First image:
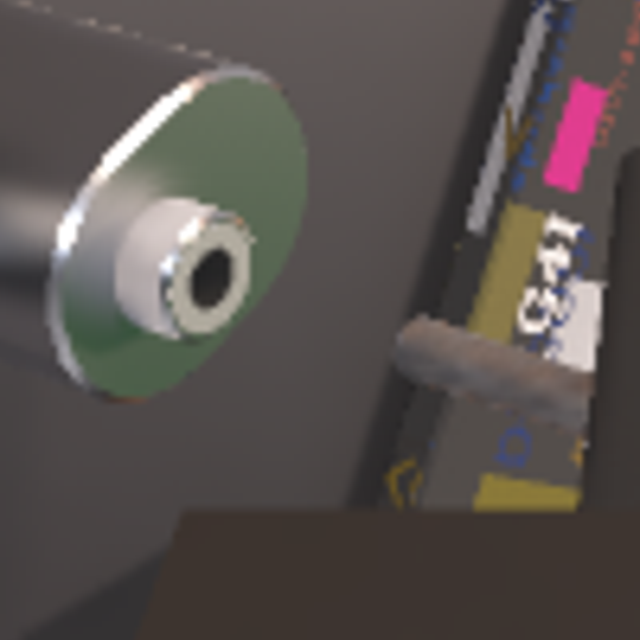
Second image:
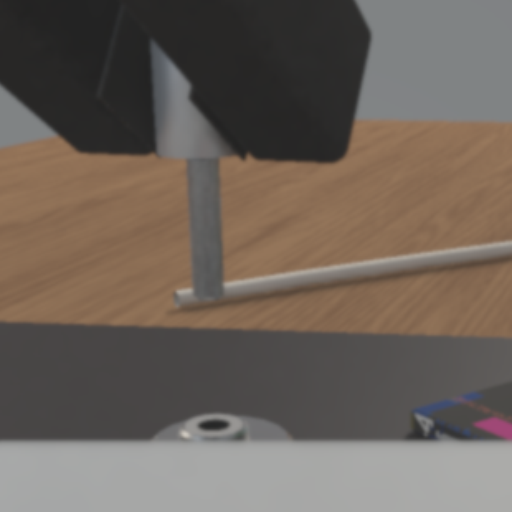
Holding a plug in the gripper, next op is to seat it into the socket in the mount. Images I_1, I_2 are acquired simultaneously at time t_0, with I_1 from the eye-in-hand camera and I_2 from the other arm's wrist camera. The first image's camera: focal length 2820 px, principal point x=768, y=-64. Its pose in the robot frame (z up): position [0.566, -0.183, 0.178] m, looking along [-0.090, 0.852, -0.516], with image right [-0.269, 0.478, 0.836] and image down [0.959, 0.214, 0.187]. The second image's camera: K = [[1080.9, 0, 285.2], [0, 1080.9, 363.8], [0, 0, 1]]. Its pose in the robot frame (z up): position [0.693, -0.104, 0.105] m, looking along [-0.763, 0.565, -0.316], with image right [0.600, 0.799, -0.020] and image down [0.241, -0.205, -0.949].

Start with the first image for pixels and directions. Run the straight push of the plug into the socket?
Yes. It's lined up and straight, so slide it straight in.
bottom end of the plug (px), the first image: x=408, y=344
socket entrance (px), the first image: x=211, y=278
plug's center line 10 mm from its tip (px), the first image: x=532, y=386
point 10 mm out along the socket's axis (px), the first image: x=323, y=316
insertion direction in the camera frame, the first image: [-0.84, -0.19, 0.52]
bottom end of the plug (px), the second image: x=208, y=297
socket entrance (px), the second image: x=213, y=425
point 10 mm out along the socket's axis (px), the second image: x=210, y=352
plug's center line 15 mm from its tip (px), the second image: x=203, y=177
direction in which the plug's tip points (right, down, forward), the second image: [0.02, 0.95, 0.32]
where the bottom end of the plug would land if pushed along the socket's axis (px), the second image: x=214, y=425
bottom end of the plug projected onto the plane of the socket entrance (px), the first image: x=212, y=278
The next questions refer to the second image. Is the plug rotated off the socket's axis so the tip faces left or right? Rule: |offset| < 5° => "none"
none
